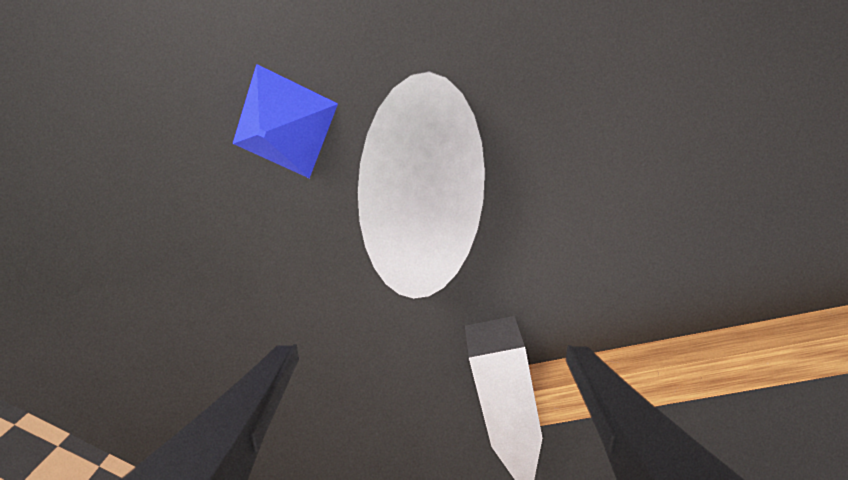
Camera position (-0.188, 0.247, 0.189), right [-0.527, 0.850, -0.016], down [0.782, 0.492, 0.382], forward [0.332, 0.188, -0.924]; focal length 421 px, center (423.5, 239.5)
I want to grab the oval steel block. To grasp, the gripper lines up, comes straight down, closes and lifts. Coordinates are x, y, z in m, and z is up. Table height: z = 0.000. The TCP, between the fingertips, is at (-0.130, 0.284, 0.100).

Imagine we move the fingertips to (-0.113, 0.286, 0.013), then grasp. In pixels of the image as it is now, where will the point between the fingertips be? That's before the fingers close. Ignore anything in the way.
(415, 262)

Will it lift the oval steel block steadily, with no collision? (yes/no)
no

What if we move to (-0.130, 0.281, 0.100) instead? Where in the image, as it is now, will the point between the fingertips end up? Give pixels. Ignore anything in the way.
(423, 348)
